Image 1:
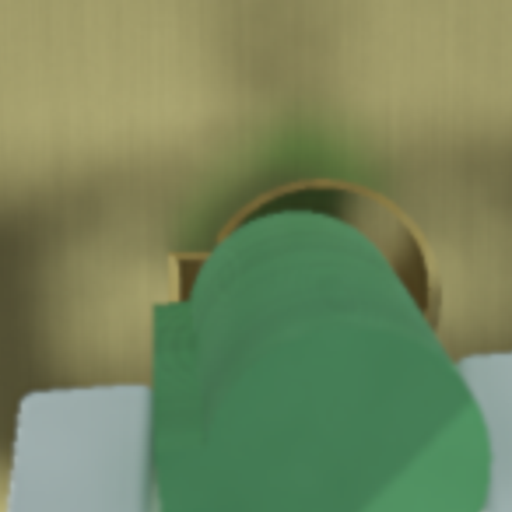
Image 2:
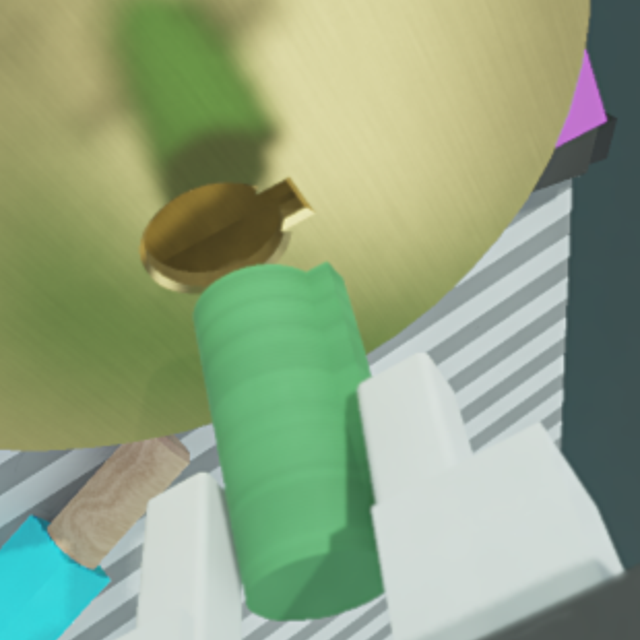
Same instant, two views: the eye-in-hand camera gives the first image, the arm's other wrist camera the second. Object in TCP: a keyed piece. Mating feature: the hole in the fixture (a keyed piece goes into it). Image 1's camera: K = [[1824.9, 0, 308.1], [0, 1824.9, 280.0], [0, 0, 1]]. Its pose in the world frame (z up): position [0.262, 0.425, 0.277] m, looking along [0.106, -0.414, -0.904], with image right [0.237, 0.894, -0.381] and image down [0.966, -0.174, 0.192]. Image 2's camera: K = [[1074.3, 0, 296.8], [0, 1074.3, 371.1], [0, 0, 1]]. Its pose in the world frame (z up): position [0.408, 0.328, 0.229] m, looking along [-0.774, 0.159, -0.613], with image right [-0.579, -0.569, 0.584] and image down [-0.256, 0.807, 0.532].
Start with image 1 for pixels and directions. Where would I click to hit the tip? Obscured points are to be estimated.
(295, 317)

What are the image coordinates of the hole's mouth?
(321, 298)

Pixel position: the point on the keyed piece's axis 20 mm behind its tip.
(314, 370)

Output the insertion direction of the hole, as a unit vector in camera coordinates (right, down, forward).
[-0.02, -0.21, 0.98]

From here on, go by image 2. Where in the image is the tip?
(259, 309)

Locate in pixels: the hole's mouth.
(217, 241)

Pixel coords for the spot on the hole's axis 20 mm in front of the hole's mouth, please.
(244, 333)

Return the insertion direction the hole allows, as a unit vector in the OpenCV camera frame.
[-0.25, -0.78, 0.58]

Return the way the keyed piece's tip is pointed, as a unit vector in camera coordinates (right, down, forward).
[-0.20, -0.80, 0.57]

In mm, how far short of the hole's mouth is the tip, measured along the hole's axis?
15.7 mm

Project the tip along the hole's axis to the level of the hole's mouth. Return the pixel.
(237, 238)

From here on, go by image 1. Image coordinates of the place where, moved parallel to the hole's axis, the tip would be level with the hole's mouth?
(293, 283)

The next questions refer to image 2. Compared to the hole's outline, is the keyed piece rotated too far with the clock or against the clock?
against

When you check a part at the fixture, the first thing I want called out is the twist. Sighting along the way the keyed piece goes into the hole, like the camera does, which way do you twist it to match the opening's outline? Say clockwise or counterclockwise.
clockwise

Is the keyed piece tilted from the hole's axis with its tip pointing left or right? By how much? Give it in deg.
right, 3°

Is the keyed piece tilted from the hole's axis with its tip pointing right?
yes

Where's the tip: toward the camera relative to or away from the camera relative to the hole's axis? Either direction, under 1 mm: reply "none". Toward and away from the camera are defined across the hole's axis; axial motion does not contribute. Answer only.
none

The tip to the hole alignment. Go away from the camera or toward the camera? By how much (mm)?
toward, 0.7 mm

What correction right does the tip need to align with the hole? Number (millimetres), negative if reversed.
-3.3

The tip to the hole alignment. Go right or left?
left

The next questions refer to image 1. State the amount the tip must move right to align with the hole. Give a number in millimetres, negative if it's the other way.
+3.0

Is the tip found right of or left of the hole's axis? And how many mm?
left, 3.0 mm
